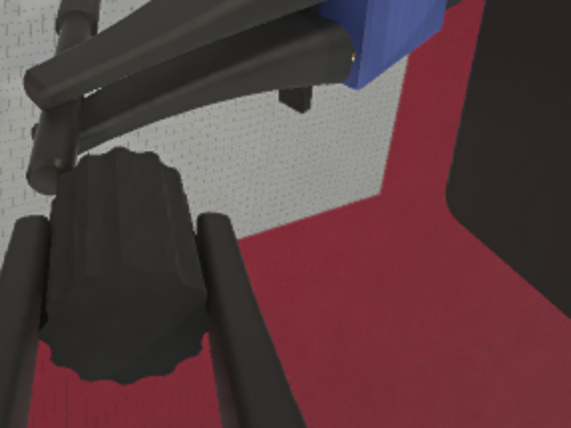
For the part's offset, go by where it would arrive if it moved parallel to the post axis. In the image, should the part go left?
Yes

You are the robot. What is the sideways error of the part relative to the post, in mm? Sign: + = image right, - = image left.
+12.8 mm

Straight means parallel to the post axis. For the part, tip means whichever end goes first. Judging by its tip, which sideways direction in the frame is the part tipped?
Left

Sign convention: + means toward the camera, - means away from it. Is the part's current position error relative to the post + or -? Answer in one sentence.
The error is -.

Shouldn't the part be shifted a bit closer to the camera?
Yes
